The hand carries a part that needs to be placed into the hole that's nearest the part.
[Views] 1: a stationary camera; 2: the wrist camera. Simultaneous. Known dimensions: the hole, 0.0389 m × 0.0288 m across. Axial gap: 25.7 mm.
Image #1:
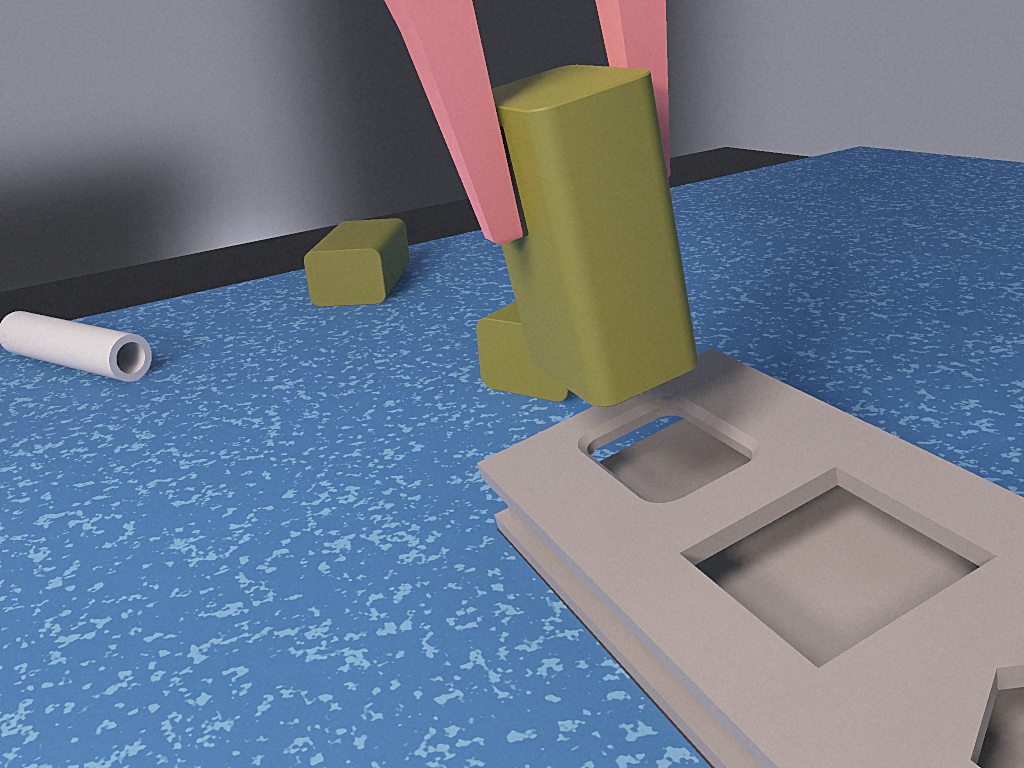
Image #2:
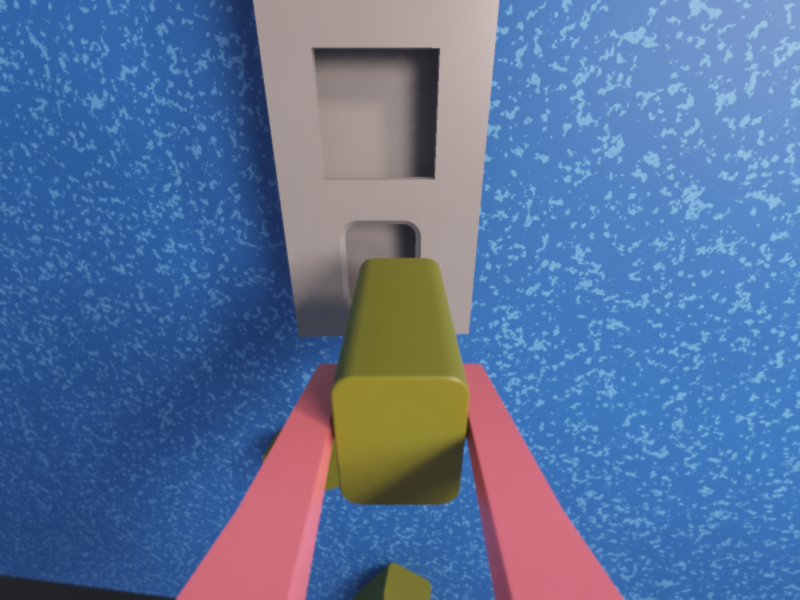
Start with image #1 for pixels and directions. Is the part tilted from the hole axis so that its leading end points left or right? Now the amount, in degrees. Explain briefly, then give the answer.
Leading end at (611, 362)
50 mm back along its center line: (568, 157)
If it were straight, that would be at (561, 159)
The difference has a component of 6.6 px right
At about 4.7 px/mm, that's 6.6 / 4.7 = 1.4 mm
Its tail end leans asin(1.4 / 50) = 2° that way, so its leading end points left
Answer: Left, 2°
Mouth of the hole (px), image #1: (664, 444)
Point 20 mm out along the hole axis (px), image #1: (648, 375)
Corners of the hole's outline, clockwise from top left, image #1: (577, 440), (668, 395), (760, 449), (659, 503)
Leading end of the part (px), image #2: (400, 307)
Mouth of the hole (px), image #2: (381, 271)
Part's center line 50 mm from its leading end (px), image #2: (400, 400)
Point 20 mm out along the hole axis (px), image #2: (380, 292)
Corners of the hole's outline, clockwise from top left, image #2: (343, 225), (416, 225), (414, 311), (349, 312)
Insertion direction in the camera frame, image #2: [-0.03, -0.45, 0.89]
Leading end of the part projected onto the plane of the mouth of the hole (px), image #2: (398, 278)
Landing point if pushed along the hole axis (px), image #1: (633, 451)
